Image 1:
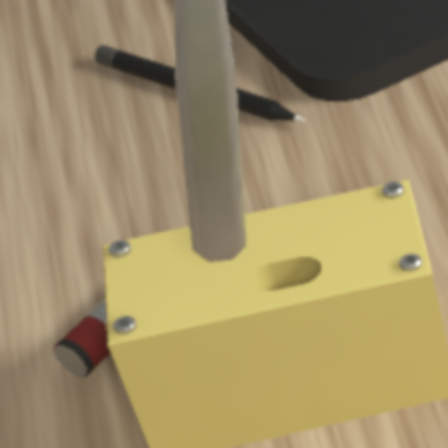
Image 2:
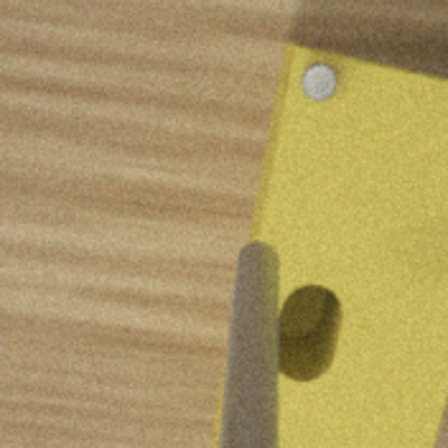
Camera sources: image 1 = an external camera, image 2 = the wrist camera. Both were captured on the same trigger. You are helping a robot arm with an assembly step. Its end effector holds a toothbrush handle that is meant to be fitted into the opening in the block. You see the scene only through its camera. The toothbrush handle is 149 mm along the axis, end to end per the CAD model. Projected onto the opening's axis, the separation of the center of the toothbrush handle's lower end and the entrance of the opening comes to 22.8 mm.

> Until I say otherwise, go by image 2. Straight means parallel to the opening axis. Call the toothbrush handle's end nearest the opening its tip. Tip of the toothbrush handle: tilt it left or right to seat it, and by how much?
Left by 2°
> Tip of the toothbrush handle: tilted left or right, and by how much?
Right by 2°
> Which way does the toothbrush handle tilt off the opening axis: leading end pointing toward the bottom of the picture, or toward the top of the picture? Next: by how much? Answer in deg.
10° up
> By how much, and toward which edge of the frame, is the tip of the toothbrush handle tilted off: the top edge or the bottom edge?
10° toward the top edge
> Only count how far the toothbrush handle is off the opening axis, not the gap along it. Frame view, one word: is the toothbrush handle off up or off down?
up
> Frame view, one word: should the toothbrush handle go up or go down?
down
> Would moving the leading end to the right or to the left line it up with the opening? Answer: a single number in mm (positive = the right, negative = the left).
+11.0
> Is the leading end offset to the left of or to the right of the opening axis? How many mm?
11.0 mm left
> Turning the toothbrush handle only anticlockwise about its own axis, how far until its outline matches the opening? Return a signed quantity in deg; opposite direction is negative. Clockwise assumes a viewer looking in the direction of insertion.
-3
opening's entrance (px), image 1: (286, 273)
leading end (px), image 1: (220, 256)
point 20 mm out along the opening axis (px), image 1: (271, 221)
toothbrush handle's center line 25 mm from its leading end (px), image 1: (214, 184)
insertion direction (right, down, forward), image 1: [0.08, 0.69, 0.72]
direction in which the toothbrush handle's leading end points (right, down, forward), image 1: [-0.10, 0.72, 0.69]
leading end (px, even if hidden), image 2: (255, 273)
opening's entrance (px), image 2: (307, 334)
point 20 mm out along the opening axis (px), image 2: (314, 363)
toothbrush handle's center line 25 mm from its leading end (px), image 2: (252, 335)
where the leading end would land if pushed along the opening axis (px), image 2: (254, 248)
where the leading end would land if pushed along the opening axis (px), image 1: (239, 315)
